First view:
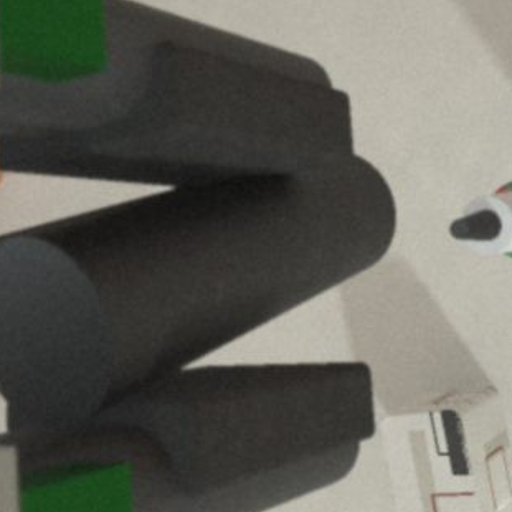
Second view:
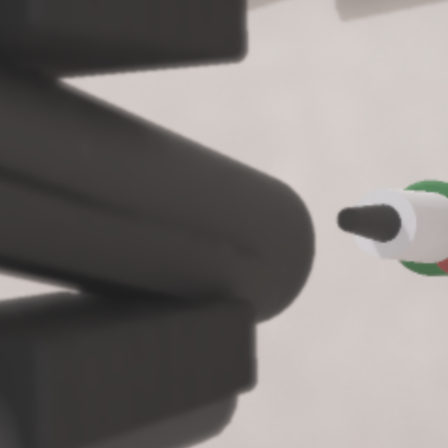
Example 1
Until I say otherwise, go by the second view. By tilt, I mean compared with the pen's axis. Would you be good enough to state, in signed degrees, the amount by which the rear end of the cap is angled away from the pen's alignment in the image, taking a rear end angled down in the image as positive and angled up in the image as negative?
-8°
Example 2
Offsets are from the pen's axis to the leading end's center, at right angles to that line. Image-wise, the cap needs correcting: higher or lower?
Higher
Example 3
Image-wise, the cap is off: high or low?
Low
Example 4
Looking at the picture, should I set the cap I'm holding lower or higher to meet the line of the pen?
higher
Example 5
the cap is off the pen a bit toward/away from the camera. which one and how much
toward, 2.4 mm
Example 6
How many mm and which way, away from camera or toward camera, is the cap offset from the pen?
2.4 mm toward the camera.
